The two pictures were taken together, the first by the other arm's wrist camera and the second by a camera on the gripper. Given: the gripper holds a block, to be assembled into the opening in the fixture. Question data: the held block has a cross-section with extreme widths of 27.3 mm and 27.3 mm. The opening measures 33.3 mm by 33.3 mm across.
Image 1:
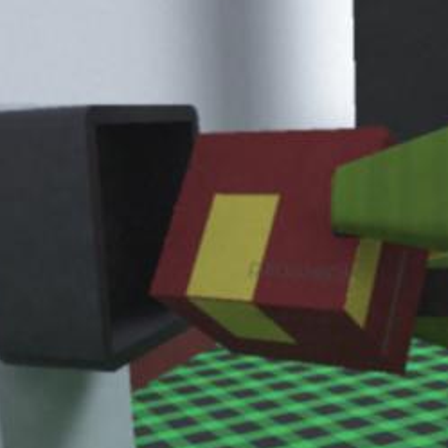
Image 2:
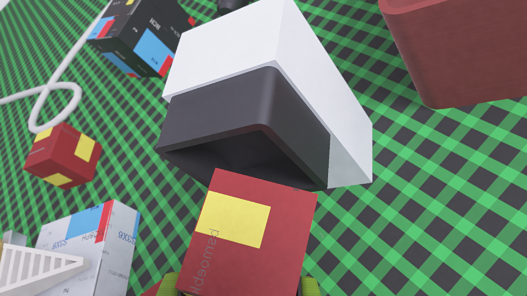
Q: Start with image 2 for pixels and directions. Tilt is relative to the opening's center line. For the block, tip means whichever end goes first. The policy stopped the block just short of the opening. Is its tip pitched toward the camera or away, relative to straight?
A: Its tip is pitched toward the camera.

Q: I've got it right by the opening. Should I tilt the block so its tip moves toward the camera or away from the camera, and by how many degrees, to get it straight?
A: Tip away from the camera, 6°

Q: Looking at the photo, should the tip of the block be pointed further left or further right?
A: It should be pointed further left.

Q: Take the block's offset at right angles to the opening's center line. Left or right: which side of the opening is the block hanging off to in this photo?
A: right

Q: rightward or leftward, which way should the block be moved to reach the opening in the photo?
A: leftward

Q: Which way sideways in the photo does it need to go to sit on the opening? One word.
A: left
